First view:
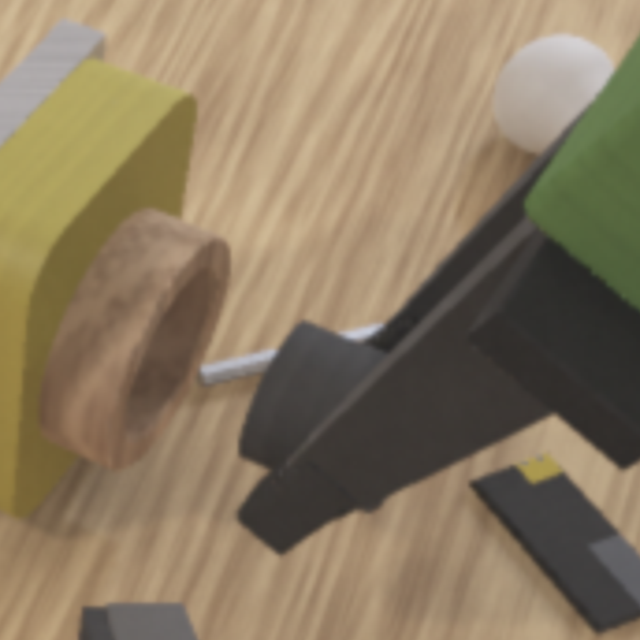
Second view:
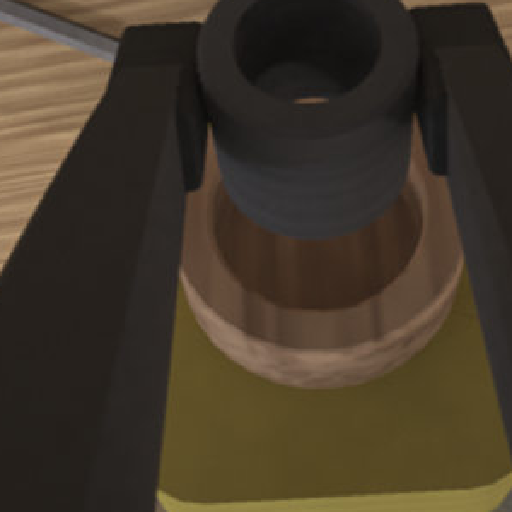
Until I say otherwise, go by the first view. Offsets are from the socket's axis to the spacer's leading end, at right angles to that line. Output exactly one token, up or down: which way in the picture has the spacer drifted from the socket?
up

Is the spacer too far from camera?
No

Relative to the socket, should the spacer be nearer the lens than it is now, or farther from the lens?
Farther

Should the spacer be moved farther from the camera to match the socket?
Yes
